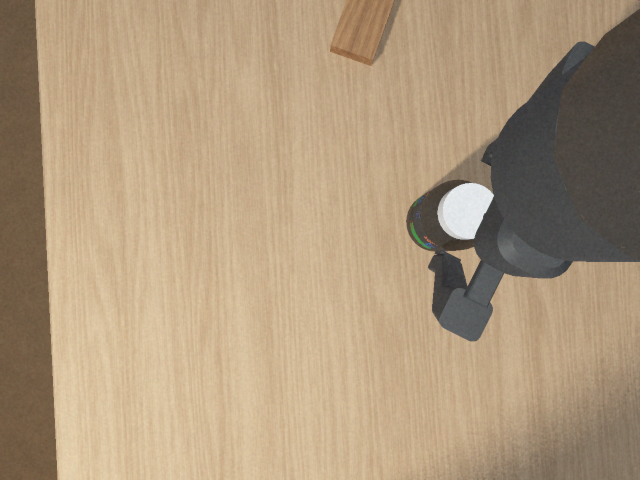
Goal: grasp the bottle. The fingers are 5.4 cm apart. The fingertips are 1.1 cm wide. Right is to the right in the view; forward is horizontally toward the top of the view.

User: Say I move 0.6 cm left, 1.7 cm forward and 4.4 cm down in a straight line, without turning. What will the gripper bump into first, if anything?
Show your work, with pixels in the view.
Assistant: Path of the gripper's tip: (467, 210) to (439, 189)
Height above the table: 6.7 cm to 2.2 cm
After 1.6 cm, a finger hits the bottle at (444, 247).
Answer: The bottle
